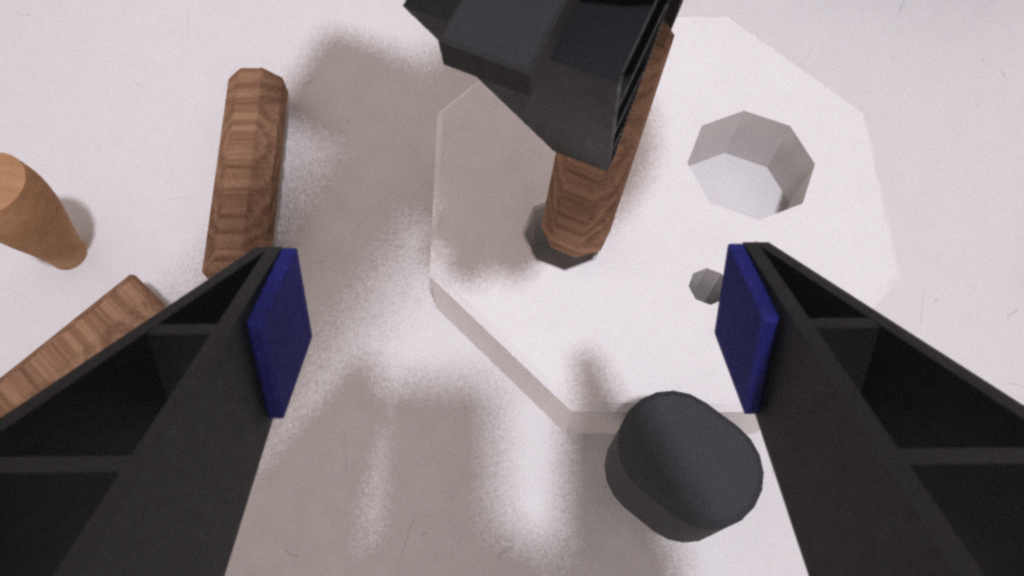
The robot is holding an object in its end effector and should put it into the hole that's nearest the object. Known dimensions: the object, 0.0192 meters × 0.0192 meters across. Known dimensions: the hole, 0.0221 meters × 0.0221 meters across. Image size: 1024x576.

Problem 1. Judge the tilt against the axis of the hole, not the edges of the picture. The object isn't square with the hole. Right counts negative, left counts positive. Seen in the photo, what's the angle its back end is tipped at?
-3.3°

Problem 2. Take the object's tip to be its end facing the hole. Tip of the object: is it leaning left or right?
Left.

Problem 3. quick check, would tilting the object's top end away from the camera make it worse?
yes

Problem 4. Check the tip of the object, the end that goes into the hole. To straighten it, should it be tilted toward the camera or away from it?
Away from it

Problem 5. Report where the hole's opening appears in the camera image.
[563, 232]

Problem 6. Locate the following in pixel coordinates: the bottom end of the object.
[575, 230]

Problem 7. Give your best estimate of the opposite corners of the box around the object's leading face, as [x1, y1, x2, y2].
[546, 206, 604, 255]

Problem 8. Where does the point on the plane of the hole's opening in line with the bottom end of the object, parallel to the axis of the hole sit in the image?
[574, 236]
